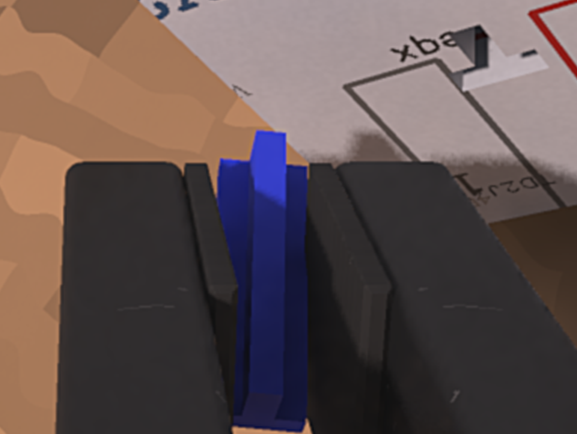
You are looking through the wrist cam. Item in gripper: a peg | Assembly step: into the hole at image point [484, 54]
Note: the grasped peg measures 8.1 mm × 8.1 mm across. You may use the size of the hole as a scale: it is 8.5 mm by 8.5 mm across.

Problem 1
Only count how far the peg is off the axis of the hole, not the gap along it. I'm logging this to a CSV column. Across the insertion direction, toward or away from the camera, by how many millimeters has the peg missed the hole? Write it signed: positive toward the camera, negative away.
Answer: -2.6
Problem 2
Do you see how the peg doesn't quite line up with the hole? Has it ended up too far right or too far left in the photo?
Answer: It's ended up too far left.
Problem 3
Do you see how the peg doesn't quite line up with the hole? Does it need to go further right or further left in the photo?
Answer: It needs to go further right.
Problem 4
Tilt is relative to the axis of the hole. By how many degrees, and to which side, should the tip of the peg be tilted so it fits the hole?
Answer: 4° to the right
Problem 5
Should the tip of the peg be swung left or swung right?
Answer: It should be swung right.
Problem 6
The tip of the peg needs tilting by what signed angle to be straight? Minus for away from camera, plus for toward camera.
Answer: -2°
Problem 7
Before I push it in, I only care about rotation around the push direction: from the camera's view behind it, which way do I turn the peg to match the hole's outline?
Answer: Counterclockwise
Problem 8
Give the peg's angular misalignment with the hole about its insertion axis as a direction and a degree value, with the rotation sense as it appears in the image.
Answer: clockwise 40 deg
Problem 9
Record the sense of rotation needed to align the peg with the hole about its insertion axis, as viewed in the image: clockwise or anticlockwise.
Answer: anticlockwise
